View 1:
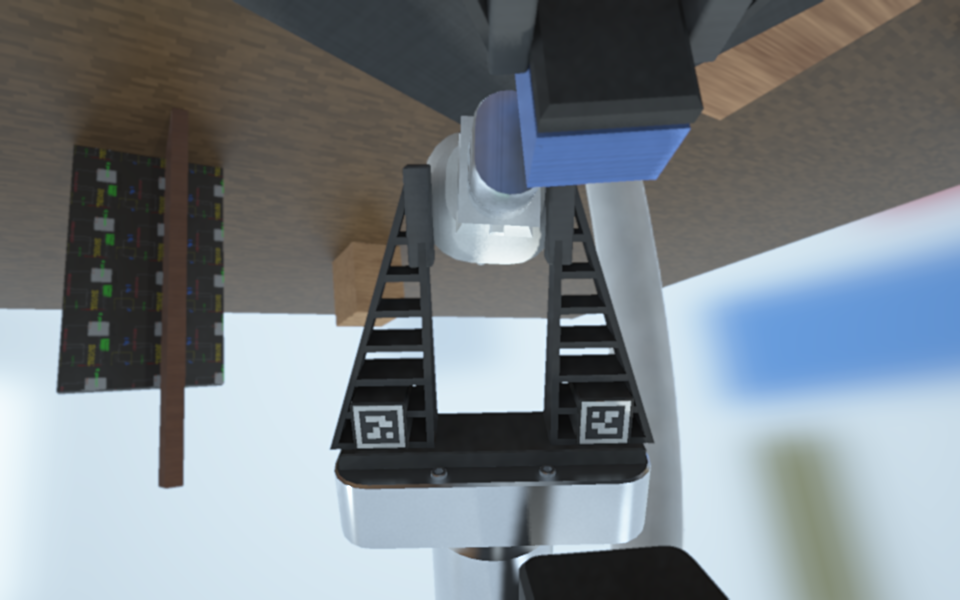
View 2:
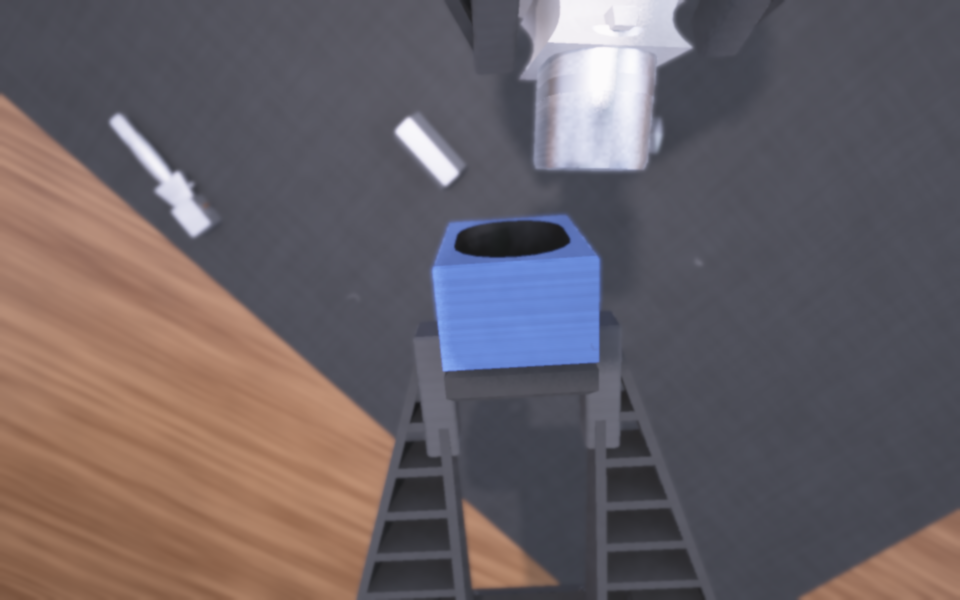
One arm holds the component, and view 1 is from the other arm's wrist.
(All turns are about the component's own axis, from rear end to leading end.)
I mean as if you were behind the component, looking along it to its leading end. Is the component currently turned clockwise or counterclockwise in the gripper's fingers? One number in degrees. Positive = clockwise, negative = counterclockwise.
-3

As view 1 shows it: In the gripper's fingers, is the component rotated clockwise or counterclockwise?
Clockwise

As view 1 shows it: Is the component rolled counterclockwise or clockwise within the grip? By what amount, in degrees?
Clockwise, 3 degrees

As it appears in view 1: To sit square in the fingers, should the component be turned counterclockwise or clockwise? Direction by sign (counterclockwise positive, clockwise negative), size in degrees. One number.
+3
